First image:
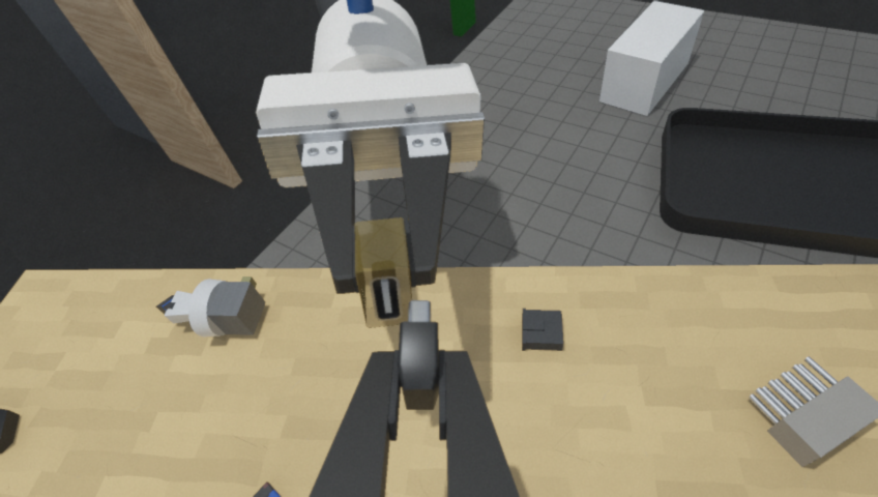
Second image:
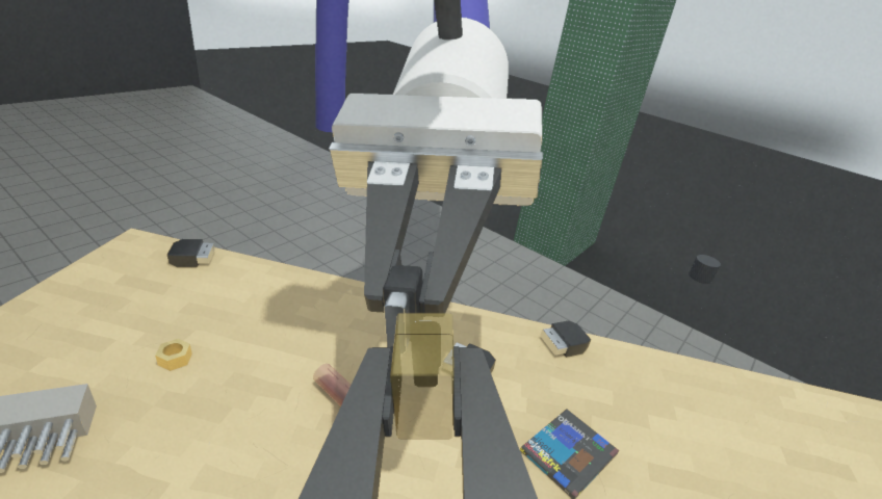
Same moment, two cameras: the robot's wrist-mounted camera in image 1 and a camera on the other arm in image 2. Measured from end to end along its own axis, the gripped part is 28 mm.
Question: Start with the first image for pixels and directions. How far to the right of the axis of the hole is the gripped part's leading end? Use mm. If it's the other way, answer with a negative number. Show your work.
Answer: Leading end at (420, 316), hole at (386, 299)
Gap along the axis ≈ 8.0 mm
Pushed straight in, it lands at (418, 297)
Its miss has a component of 31.8 px right
Scale that way ≈ 2.93 px/mm
Offset = 31.8 / 2.93 = 10.9 mm
Final answer: 10.9
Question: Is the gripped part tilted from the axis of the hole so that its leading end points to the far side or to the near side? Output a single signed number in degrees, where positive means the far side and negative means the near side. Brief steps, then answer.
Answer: Leading end at (420, 316)
20 mm back along its center line: (419, 373)
If it were straight, that would be at (427, 369)
The difference has a component of 4.4 px to the far side
At about 1.7 px/mm, that's 4.4 / 1.7 = 2.6 mm
Its back end leans asin(2.6 / 20) = 7° that way, so its leading end points to the near side
Final answer: -7
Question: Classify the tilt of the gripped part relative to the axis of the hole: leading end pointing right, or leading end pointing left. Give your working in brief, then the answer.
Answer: Leading end at (420, 316)
20 mm back along its center line: (419, 373)
If it were straight, that would be at (427, 369)
The difference has a component of 8.2 px left
At about 3.28 px/mm, that's 8.2 / 3.28 = 2.5 mm
Its back end leans asin(2.5 / 20) = 7° that way, so its leading end points right
Final answer: Right
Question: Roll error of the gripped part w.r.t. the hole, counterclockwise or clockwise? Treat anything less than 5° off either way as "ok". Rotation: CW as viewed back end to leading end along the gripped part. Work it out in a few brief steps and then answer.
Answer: Across its leading end, its midline runs from (410, 316) to (431, 316)
Matched to the hole, that would run from (410, 316) to (431, 316)
So it's rolled about 0°
Final answer: ok
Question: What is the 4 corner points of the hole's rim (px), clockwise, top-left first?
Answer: (371, 280), (395, 277), (400, 317), (378, 319)
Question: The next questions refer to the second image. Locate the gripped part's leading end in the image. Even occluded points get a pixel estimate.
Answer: (395, 330)
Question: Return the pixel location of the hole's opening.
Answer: (426, 346)
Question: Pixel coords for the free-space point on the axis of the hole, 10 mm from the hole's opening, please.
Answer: (427, 324)
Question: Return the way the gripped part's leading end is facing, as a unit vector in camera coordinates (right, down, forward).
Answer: [-0.13, 0.49, -0.86]
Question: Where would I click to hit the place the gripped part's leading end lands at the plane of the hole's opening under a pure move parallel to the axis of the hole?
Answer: (393, 347)
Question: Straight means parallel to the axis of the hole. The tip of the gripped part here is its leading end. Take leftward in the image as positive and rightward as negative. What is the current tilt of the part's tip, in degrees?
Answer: 8°
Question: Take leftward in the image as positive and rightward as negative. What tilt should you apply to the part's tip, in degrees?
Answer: -8°
